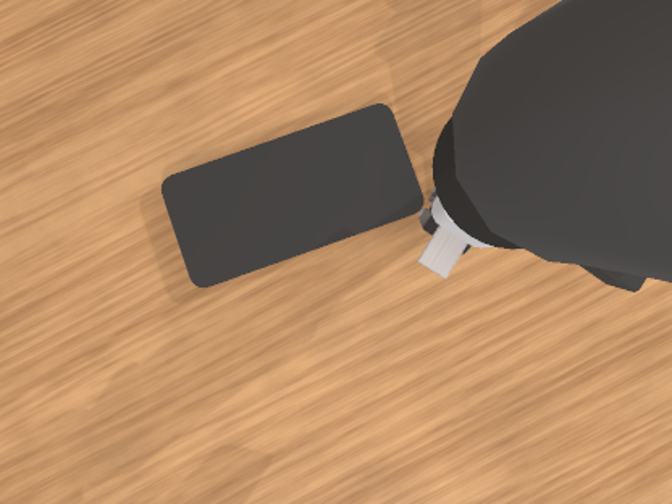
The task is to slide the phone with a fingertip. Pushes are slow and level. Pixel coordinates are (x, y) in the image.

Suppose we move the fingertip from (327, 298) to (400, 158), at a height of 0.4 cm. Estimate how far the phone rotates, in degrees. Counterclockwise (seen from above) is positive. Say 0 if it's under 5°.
25
